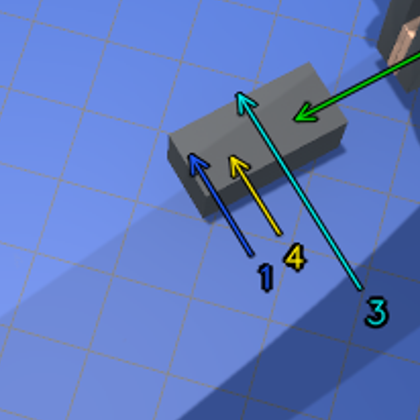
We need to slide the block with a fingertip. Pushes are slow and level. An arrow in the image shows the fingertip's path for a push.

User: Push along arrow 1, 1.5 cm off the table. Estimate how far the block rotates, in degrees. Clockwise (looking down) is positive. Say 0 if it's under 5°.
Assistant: 44
